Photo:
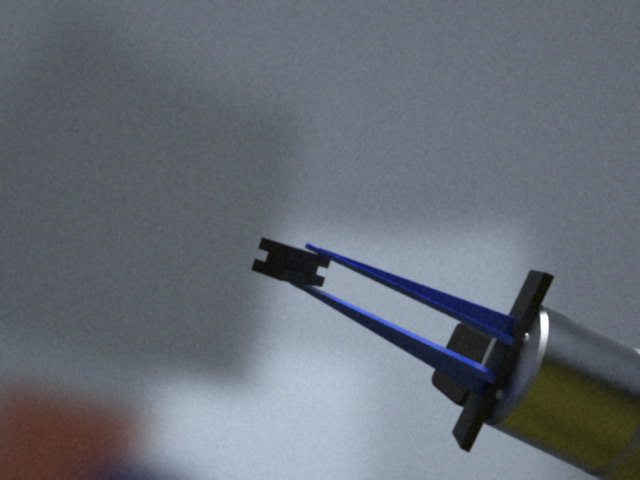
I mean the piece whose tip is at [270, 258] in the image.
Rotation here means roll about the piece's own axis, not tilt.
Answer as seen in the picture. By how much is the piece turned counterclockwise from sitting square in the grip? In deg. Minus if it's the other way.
7.5
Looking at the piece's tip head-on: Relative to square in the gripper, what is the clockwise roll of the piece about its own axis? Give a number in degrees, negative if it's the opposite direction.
-7.5
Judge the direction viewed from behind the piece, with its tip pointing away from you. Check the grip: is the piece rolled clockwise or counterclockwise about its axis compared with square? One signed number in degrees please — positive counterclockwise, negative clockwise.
-7.5
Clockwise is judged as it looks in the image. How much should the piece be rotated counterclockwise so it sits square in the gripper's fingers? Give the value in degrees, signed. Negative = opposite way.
-7.5
